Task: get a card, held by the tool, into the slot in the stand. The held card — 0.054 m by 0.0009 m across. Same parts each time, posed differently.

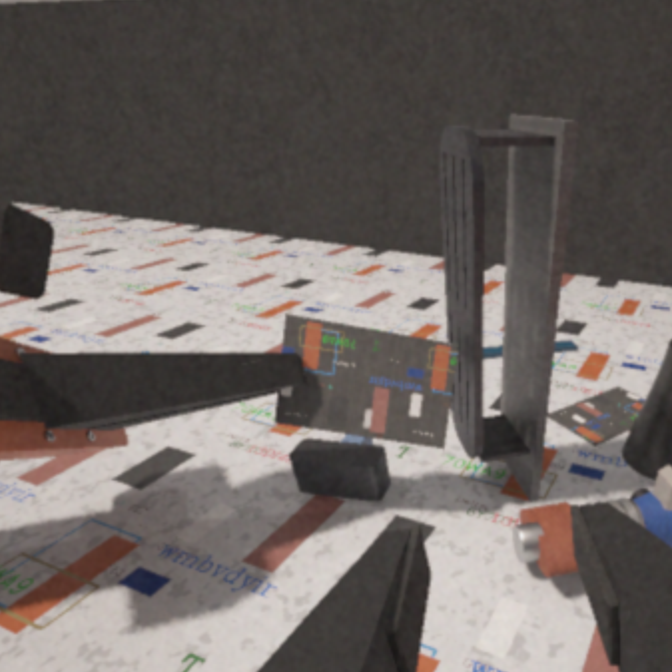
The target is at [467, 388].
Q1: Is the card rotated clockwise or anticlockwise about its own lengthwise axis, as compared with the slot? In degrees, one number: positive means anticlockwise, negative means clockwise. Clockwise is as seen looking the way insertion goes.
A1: +34

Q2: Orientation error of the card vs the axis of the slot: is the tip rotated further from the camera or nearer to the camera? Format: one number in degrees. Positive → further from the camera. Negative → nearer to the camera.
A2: -13

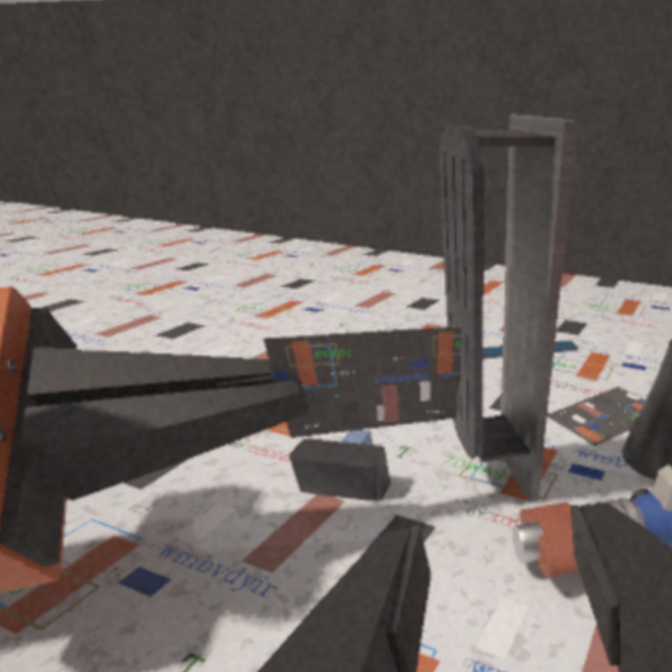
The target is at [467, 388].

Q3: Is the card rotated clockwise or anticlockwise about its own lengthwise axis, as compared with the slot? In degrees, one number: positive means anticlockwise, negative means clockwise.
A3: -10

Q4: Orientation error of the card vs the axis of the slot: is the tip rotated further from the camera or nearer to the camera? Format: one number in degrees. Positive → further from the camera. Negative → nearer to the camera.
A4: +1

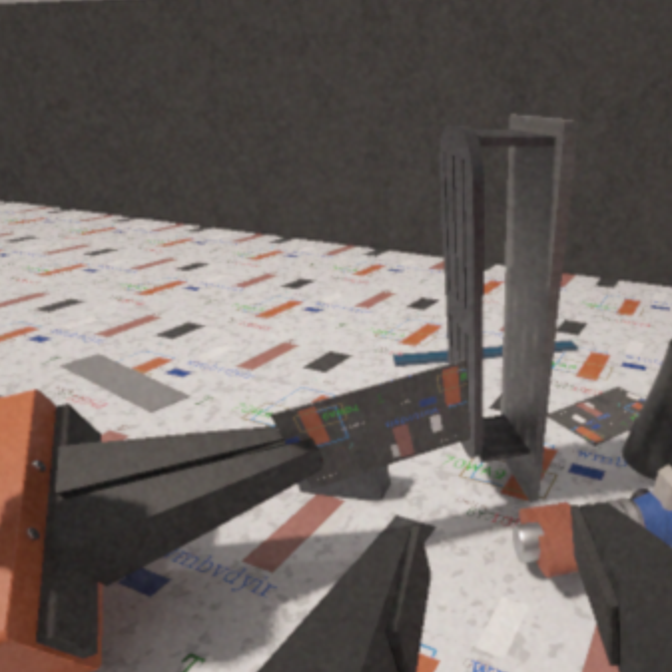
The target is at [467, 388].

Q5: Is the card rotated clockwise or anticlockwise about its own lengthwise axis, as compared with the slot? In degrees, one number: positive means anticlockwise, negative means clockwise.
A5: -16

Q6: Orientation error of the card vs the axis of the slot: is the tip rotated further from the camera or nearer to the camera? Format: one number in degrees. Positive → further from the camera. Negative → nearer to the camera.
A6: -2

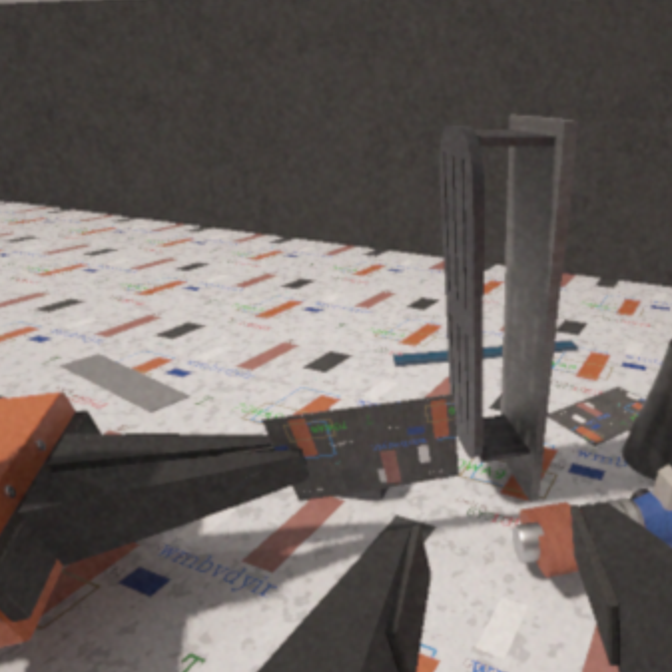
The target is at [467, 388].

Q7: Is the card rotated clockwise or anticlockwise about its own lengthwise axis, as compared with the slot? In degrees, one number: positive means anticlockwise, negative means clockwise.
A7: -8

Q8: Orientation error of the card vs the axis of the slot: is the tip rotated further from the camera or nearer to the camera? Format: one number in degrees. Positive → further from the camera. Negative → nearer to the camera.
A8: -7

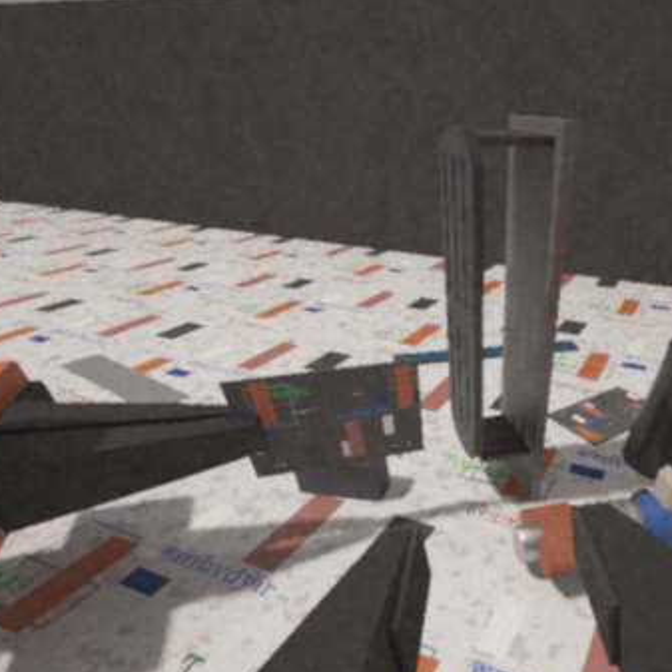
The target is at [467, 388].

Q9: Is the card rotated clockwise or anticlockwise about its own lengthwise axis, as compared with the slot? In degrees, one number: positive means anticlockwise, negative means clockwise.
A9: -5

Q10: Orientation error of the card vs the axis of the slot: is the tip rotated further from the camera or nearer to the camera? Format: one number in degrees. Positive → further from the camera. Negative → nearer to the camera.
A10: 0

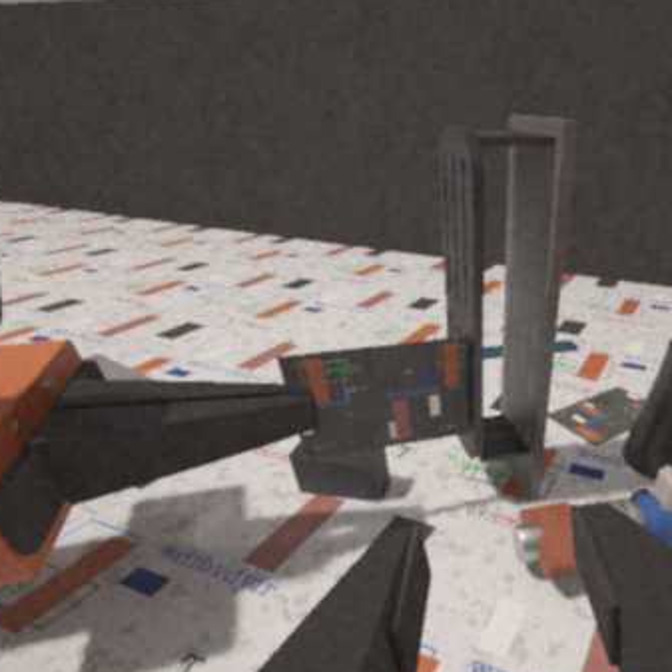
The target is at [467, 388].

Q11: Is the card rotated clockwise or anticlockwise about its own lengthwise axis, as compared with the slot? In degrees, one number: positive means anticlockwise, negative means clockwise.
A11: 0

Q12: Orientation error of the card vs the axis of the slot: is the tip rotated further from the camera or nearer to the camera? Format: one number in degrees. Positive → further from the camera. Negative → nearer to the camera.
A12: 0
